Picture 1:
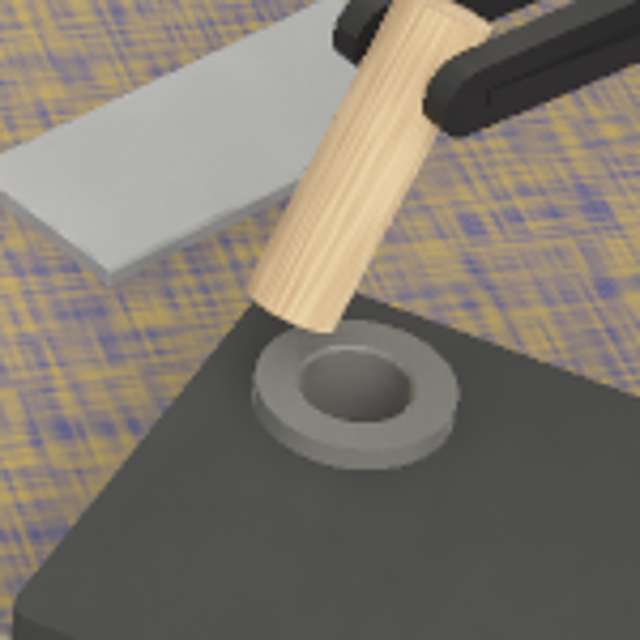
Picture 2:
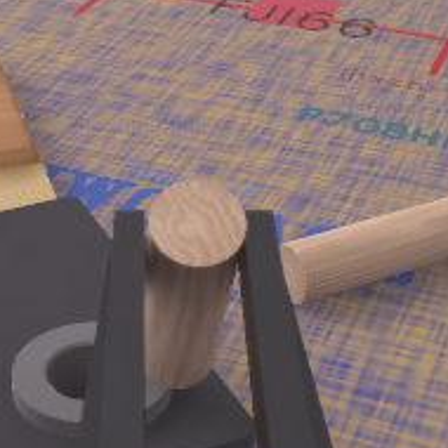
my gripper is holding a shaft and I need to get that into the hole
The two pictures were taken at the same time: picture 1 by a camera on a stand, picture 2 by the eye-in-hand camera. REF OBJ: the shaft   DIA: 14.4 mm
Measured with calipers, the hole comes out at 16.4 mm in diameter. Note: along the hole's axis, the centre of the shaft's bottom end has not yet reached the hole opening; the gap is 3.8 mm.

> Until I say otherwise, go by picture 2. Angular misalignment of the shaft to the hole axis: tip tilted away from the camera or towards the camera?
away

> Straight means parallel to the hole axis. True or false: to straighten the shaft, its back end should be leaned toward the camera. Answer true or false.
false

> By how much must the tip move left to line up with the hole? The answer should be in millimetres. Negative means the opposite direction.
+15

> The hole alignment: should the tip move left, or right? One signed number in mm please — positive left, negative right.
+15

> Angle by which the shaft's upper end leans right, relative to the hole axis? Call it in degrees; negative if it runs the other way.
+2

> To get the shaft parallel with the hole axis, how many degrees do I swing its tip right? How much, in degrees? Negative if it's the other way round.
+2
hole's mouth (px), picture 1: (356, 383)
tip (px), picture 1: (289, 309)
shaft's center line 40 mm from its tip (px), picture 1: (415, 67)
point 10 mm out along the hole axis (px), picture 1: (365, 330)
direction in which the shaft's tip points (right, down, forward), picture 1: [-0.40, 0.85, 0.34]
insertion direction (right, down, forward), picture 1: [-0.01, 0.74, 0.67]
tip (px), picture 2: (175, 351)
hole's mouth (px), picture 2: (92, 369)
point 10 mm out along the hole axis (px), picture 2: (90, 325)
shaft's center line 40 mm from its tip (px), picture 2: (192, 252)
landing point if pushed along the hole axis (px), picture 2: (175, 368)
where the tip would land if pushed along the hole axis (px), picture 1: (286, 329)
